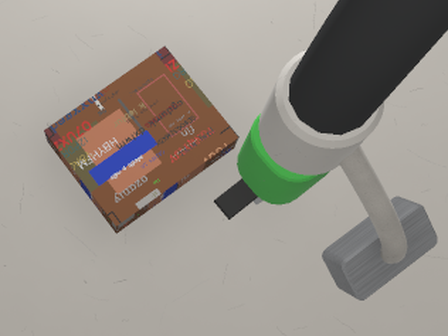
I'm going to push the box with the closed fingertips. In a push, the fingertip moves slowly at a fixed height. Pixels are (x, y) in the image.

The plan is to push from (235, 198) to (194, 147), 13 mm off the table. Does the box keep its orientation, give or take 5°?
No
